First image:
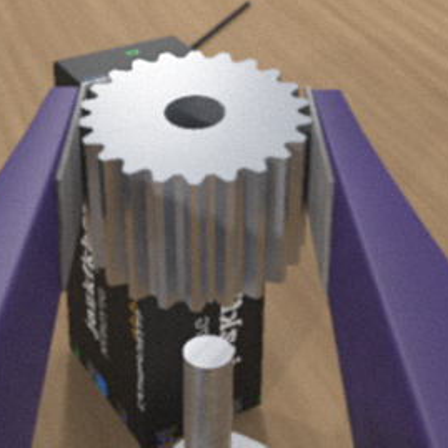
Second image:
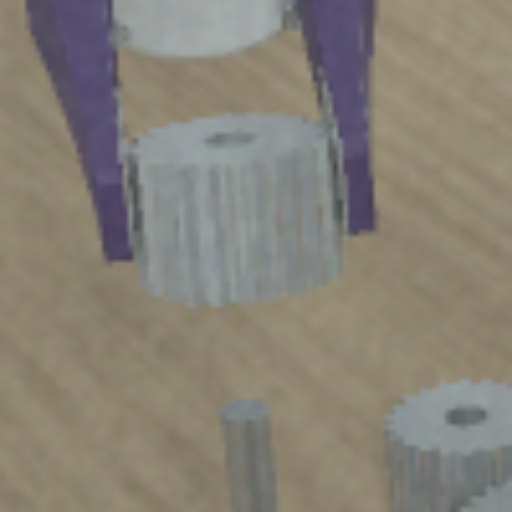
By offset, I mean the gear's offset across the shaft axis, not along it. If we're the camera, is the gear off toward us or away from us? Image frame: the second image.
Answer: away from us
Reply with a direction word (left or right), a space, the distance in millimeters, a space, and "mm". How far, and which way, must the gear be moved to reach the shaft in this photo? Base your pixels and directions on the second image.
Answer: left 2 mm
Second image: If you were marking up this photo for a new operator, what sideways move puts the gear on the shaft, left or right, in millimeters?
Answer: Left, 2 mm
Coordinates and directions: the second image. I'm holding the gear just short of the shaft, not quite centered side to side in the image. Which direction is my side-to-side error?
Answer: Rightward.
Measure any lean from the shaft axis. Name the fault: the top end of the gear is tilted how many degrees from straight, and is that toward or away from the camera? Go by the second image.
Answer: 7.0 degrees away from the camera
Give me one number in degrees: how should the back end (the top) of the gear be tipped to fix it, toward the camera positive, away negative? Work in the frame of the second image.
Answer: +7.0°
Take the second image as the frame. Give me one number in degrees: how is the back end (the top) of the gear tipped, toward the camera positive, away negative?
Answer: -7.0°
